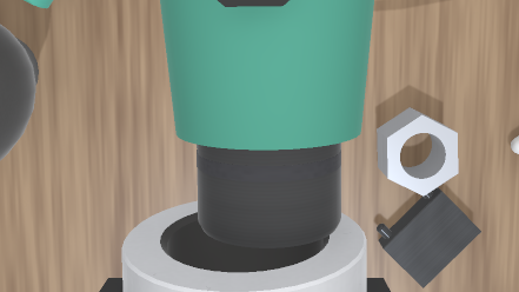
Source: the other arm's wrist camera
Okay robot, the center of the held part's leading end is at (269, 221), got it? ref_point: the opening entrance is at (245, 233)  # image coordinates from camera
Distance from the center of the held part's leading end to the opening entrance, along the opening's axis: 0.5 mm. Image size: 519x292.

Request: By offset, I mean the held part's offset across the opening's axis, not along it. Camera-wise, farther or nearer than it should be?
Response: Farther
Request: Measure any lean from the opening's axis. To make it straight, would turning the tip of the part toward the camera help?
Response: No
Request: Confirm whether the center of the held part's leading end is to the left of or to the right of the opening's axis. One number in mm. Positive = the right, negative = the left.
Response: 4
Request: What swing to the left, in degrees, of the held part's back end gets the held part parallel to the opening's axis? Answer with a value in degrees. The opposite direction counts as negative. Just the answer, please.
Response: 0
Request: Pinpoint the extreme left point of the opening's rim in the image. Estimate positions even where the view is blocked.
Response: (167, 235)
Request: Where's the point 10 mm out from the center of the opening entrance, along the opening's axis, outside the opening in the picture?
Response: (244, 171)
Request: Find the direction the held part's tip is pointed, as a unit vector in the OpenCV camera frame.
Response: [0.01, 1.00, 0.05]
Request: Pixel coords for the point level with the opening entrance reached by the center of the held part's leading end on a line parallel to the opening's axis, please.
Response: (269, 224)
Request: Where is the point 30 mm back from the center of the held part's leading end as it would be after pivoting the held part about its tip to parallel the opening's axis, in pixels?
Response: (267, 40)
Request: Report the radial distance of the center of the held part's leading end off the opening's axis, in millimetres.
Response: 5 mm
